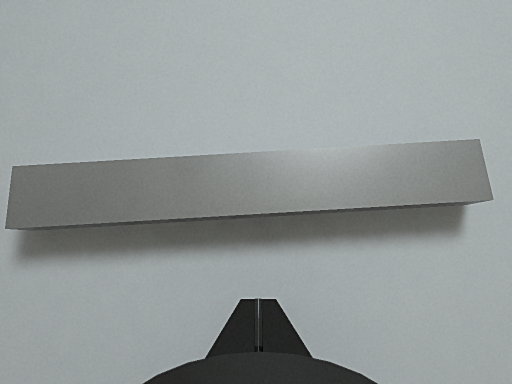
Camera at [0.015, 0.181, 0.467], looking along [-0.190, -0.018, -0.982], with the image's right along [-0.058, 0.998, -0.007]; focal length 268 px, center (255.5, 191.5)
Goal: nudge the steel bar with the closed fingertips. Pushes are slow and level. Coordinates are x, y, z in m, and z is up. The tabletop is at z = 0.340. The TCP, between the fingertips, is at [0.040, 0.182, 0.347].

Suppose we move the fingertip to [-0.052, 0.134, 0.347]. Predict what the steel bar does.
It slides, and turns clockwise by about 30° (seen from above).
